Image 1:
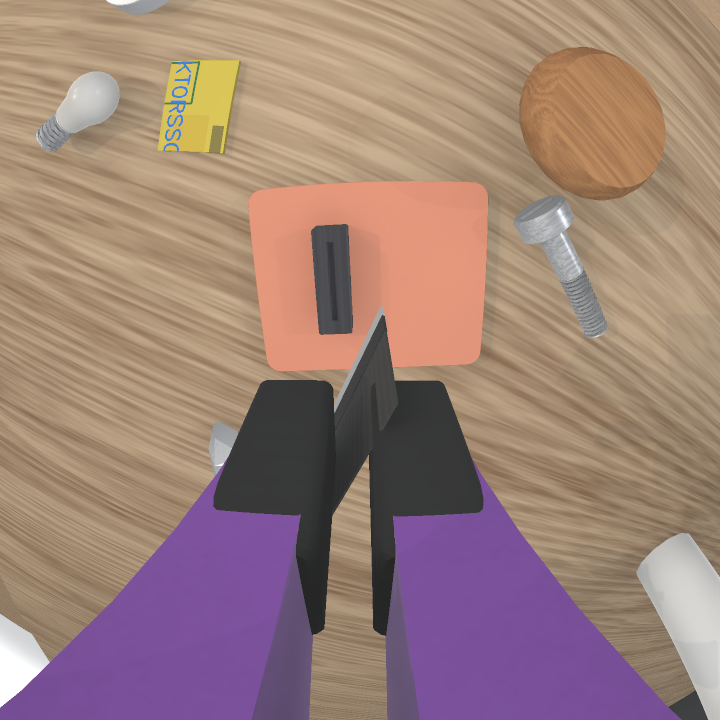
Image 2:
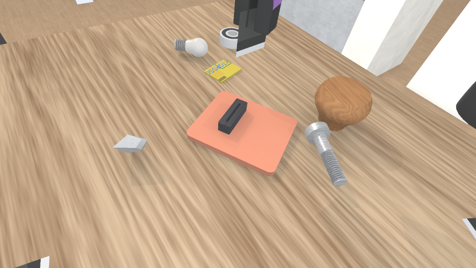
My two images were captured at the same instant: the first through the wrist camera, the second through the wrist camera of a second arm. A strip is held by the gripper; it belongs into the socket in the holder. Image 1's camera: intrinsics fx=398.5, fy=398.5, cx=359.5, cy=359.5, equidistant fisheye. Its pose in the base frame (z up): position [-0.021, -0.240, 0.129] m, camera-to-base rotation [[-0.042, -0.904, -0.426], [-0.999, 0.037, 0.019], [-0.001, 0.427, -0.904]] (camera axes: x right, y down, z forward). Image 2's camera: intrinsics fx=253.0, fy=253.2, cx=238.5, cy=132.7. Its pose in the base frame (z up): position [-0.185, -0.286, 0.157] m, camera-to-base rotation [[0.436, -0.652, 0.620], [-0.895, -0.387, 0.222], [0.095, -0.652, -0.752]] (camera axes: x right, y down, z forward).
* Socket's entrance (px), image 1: (332, 282)
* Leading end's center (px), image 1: (352, 367)
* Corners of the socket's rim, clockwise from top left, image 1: (327, 243), (332, 242), (337, 320), (332, 320)
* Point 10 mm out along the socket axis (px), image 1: (329, 291)
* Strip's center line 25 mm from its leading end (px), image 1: (349, 471)
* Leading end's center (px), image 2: (250, 52)
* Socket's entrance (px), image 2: (233, 111)
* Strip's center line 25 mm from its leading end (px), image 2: (255, 12)
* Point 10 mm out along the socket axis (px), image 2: (234, 102)
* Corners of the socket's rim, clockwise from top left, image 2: (239, 103), (240, 103), (227, 121), (225, 120)
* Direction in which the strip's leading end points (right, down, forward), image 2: [-0.09, 0.65, 0.76]
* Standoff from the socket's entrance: 56.5 mm
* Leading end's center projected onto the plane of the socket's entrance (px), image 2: (241, 115)
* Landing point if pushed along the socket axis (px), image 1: (356, 282)

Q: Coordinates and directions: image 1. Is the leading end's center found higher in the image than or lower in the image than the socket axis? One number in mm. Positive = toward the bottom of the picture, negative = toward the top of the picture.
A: 0.0

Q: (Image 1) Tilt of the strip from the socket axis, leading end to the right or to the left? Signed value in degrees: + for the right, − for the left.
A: 0

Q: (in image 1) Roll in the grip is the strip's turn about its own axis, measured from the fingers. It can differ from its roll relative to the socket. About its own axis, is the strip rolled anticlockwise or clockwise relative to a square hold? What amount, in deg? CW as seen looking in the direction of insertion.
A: Clockwise, 23°

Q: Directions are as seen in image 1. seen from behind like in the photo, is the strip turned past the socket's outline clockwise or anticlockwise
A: clockwise

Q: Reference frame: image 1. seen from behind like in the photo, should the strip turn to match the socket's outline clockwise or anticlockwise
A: anticlockwise

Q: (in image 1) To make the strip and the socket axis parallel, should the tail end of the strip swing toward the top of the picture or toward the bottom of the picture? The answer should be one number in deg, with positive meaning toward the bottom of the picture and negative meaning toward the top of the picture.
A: -1

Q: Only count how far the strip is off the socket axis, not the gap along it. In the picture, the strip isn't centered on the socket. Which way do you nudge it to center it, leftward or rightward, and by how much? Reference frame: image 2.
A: Leftward, 6.5 mm
